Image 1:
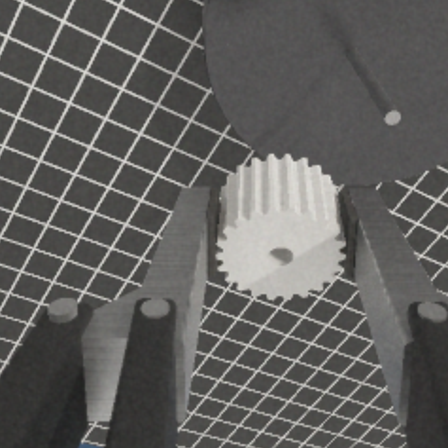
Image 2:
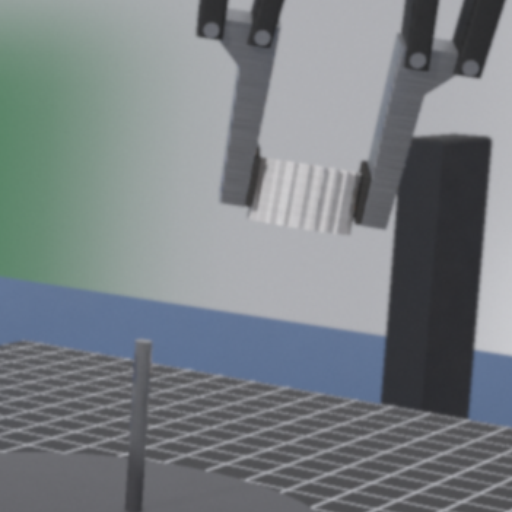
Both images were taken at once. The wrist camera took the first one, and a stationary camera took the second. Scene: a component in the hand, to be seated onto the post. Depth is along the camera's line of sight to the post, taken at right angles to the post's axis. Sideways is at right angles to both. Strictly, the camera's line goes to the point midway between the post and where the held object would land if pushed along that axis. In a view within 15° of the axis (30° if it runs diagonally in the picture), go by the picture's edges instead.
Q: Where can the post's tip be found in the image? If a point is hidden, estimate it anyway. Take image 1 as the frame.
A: [392, 117]

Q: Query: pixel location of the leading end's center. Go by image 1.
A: [278, 200]

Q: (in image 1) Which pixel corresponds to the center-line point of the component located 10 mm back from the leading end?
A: [279, 227]

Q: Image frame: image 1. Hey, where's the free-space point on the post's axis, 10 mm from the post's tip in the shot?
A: [402, 133]

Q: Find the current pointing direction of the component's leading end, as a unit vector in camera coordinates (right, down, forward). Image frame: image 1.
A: [0.01, -0.51, 0.86]

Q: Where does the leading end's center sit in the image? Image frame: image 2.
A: [298, 226]

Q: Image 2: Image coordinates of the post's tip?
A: [143, 340]

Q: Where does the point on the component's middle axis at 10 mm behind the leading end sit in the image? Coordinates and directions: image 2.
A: [303, 194]

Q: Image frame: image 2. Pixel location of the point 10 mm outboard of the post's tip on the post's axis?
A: [145, 309]

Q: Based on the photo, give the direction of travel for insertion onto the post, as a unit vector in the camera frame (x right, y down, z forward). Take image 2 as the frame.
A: [-0.04, 0.99, 0.13]

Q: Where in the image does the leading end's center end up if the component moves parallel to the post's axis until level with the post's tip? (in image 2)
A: [289, 350]

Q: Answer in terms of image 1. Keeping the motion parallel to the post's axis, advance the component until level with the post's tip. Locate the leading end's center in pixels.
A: [261, 124]

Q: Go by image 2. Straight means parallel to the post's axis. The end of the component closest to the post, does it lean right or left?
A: It leans left.

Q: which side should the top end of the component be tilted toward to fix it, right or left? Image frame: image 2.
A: left

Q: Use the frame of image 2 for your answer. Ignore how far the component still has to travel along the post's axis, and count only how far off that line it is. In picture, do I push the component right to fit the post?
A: No

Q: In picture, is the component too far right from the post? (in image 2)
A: Yes

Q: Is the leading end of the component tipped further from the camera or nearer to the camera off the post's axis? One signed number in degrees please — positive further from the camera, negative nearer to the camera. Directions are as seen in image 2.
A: -4
